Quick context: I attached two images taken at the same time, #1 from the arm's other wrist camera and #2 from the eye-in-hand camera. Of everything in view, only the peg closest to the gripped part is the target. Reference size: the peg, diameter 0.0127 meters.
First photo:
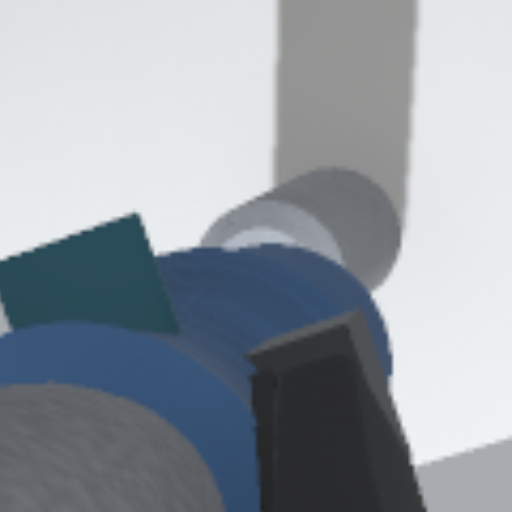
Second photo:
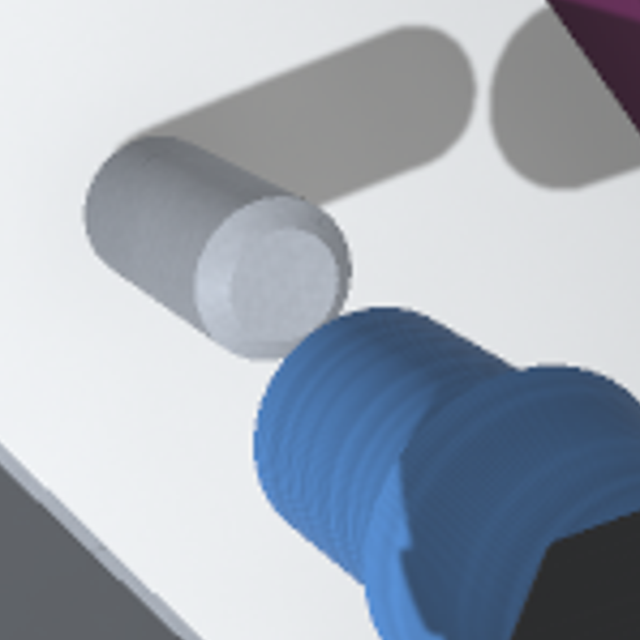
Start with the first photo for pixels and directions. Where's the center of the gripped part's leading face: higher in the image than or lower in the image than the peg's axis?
lower
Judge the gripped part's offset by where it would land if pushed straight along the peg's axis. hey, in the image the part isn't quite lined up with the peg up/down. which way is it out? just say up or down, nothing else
down
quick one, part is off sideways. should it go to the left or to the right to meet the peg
to the left
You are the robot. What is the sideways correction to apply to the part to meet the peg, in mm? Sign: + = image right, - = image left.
-5.0 mm
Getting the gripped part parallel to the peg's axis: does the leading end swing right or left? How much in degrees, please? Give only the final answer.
right, 2°
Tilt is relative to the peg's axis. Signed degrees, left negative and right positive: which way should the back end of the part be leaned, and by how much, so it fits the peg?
-2°
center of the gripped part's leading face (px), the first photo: (275, 360)
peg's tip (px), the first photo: (262, 282)
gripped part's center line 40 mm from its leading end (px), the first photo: (138, 485)
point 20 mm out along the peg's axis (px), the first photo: (198, 324)
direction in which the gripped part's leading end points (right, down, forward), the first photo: [0.28, -0.22, 0.93]
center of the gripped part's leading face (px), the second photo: (366, 426)
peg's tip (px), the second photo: (284, 285)
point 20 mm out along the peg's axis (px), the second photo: (401, 355)
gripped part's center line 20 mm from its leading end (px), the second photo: (513, 528)
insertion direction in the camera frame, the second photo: [-0.56, -0.38, 0.74]
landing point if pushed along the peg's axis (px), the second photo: (270, 360)
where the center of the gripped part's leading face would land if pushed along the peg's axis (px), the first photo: (323, 320)
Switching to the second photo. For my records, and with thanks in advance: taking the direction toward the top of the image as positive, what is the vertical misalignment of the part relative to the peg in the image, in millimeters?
-5.6 mm
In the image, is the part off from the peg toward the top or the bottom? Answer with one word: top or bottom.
bottom
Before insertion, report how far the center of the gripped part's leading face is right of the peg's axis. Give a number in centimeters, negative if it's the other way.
-0.16
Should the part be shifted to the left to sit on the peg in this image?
No
